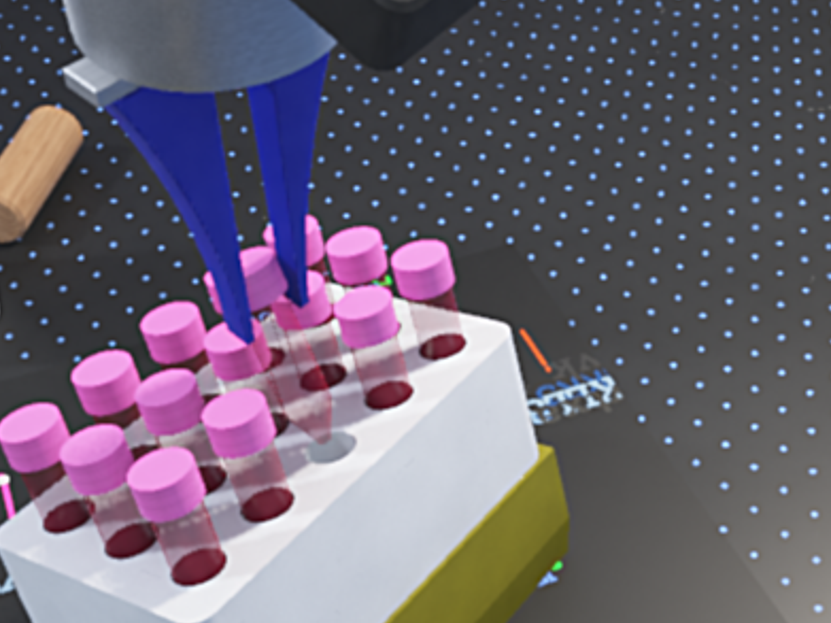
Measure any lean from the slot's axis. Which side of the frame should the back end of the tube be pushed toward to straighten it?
Right
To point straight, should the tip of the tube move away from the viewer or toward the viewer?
away
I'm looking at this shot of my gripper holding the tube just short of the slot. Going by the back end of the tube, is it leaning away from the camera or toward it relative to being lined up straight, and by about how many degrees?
Away from the camera, 4.9°
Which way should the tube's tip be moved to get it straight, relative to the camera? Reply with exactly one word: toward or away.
away
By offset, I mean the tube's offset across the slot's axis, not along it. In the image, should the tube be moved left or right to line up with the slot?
Right
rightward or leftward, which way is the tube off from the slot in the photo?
leftward
